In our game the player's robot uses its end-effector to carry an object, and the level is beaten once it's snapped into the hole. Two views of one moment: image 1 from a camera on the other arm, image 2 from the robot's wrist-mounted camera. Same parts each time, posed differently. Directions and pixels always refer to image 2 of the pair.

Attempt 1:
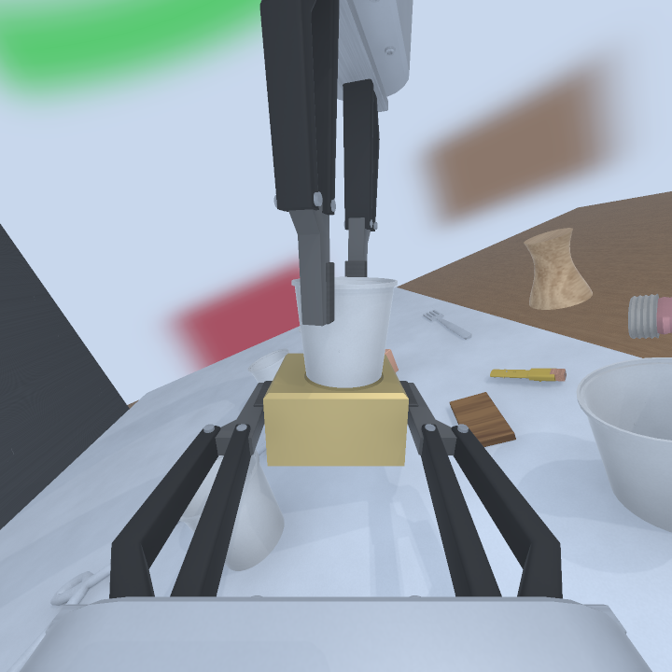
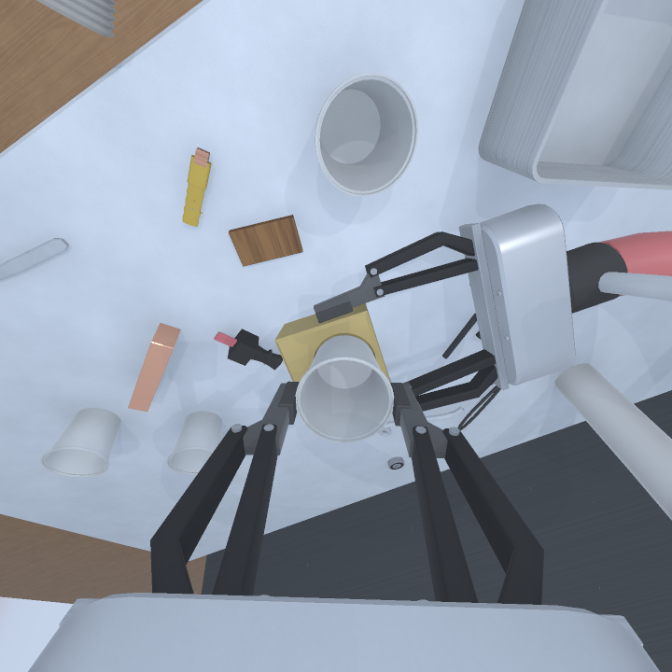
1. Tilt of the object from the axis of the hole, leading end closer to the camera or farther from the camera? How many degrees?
0°
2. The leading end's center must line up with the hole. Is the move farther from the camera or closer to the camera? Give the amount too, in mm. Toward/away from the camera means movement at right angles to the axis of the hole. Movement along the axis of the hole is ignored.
0 mm
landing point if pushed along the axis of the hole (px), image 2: [344, 362]

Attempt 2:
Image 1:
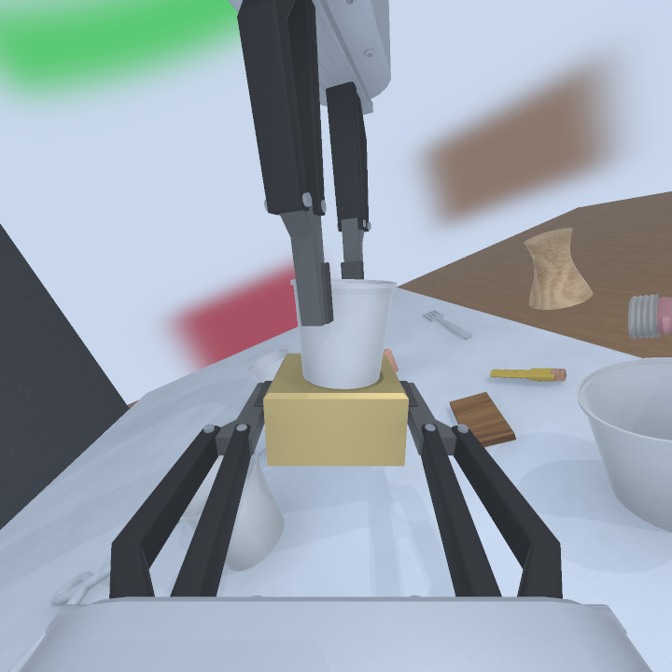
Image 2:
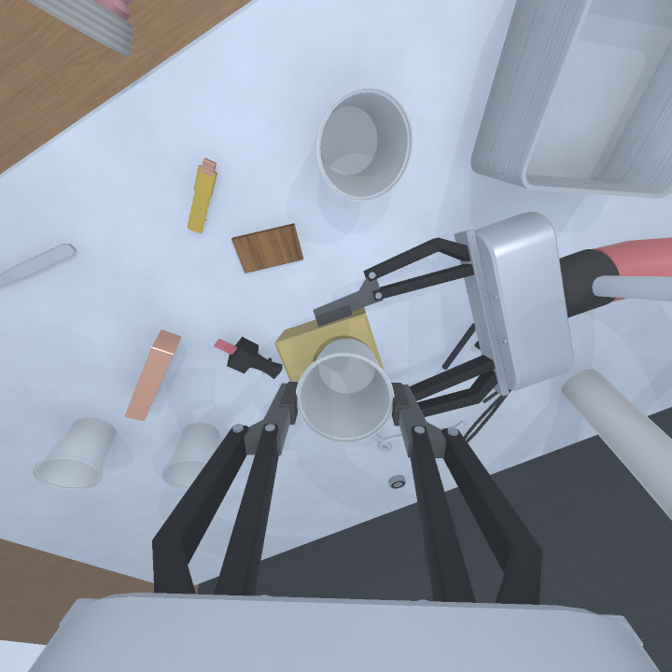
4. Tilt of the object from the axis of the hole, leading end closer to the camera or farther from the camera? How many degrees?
1° farther
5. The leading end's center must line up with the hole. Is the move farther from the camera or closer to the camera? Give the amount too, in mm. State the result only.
1 mm closer
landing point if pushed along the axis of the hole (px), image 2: [346, 366]

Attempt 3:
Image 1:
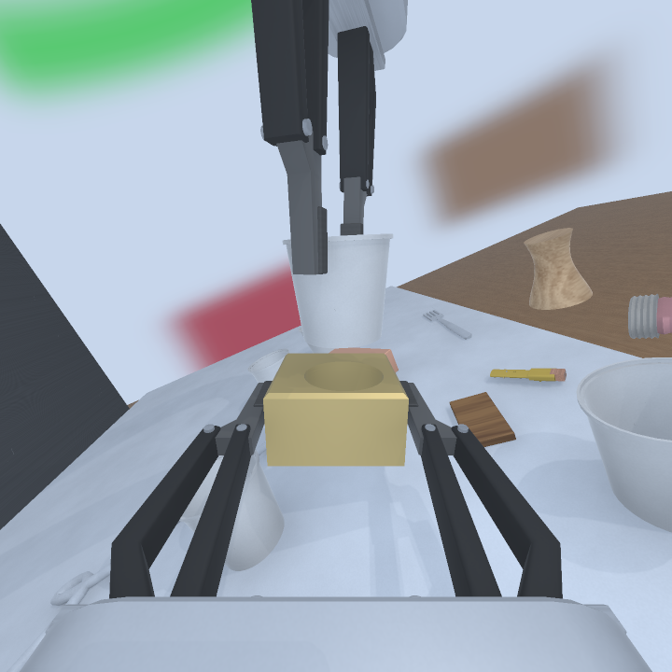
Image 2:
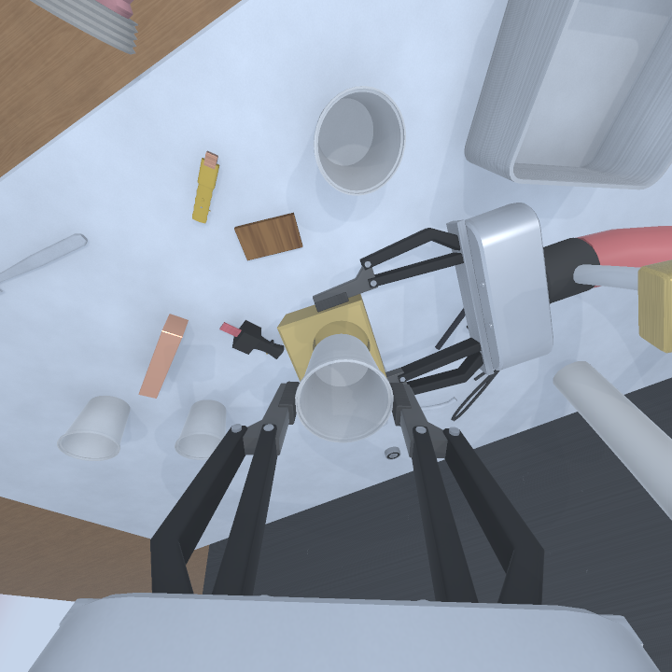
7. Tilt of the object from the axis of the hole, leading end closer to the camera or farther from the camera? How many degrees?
2° closer
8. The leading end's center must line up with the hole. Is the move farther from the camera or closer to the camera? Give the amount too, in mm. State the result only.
1 mm closer
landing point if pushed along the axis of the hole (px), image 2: [341, 349]

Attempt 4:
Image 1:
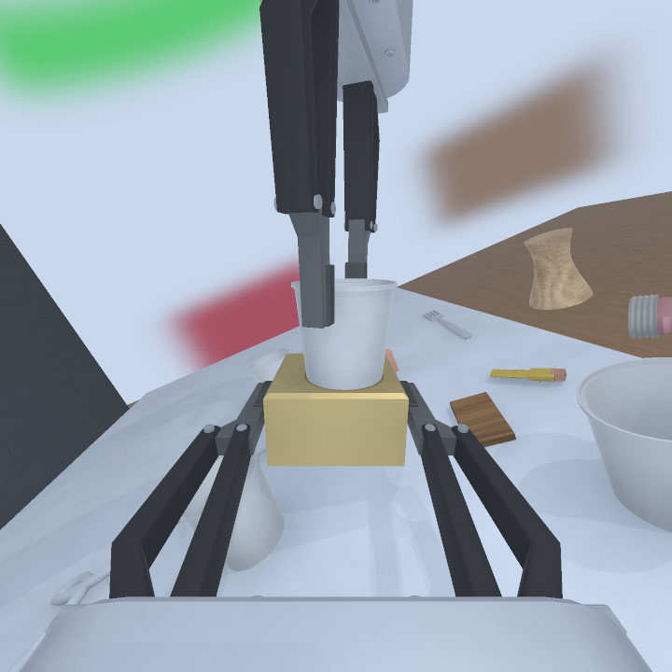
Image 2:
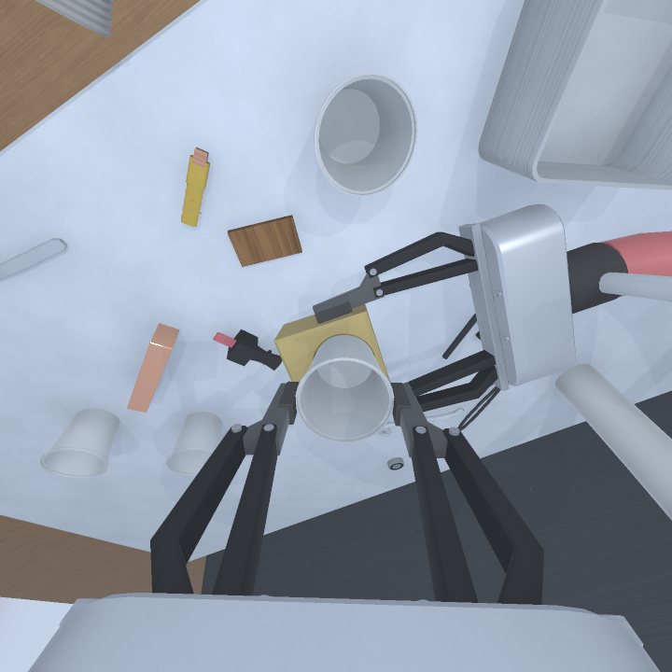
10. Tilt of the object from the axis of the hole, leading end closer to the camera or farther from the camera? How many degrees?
0°
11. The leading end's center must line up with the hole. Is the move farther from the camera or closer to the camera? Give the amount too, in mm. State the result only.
0 mm
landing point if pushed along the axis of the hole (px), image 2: [344, 362]
